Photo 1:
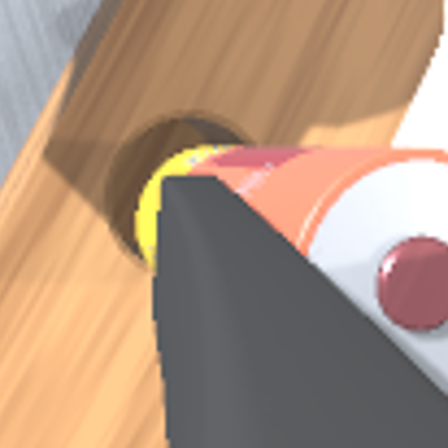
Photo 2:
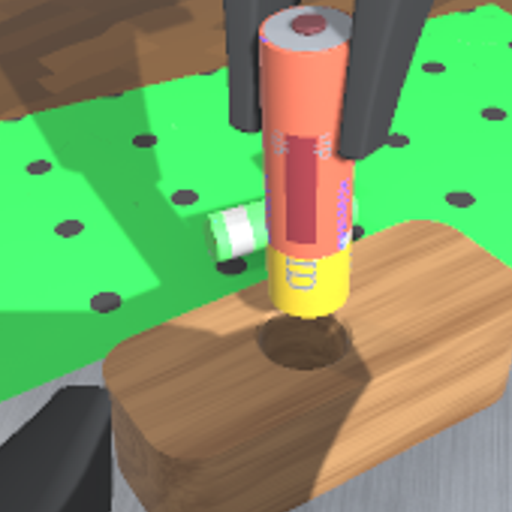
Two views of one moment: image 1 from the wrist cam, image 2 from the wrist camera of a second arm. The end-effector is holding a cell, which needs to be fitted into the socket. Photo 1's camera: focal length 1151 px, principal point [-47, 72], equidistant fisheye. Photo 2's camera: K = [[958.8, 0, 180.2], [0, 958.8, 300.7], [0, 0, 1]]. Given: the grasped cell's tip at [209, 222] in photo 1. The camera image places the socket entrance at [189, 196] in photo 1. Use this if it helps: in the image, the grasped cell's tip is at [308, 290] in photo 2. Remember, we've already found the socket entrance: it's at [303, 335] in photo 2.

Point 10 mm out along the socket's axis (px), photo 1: [205, 204]
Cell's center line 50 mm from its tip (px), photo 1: [345, 262]
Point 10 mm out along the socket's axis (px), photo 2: [304, 303]
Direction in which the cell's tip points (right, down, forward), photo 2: [0.09, 0.72, 0.68]
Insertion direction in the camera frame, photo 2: [0.06, 0.76, 0.65]
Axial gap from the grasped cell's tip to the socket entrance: 12 mm
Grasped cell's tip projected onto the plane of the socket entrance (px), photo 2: [307, 330]
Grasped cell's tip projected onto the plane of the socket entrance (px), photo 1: [189, 211]
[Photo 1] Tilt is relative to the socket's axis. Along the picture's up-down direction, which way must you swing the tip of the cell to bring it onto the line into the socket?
Upward
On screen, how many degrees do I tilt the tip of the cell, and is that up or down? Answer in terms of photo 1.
3°, up
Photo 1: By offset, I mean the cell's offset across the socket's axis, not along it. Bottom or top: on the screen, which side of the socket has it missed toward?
bottom
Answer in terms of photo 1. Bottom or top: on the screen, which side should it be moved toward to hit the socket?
top
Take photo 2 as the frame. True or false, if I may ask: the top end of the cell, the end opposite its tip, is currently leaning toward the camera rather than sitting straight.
True
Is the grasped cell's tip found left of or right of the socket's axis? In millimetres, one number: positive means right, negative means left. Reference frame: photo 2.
1
